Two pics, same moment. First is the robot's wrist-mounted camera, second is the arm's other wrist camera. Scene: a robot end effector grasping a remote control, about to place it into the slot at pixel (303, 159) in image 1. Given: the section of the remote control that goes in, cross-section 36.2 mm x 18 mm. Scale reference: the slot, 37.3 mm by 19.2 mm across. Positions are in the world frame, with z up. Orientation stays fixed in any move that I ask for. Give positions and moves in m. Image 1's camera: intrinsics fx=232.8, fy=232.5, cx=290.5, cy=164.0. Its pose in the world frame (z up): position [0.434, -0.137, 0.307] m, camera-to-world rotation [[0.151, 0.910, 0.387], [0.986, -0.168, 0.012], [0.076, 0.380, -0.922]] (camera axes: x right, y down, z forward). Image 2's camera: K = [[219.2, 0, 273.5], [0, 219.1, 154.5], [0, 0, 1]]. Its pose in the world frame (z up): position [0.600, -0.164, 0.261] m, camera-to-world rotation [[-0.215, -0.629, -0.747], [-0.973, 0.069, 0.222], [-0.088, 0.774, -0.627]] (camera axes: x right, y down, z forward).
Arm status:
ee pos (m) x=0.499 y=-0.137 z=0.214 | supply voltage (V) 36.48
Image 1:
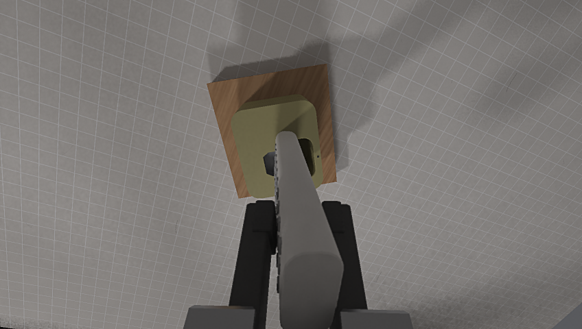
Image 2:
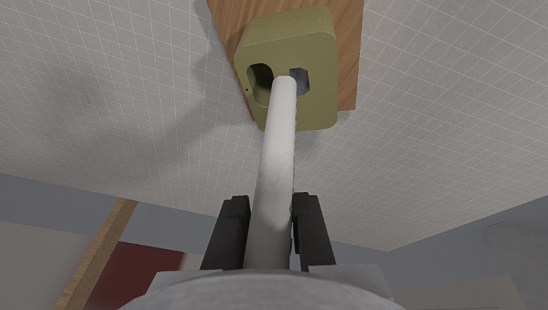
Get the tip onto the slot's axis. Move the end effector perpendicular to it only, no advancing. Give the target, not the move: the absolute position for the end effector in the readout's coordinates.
x=0.509 y=-0.123 z=0.214
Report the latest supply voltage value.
36.48 V
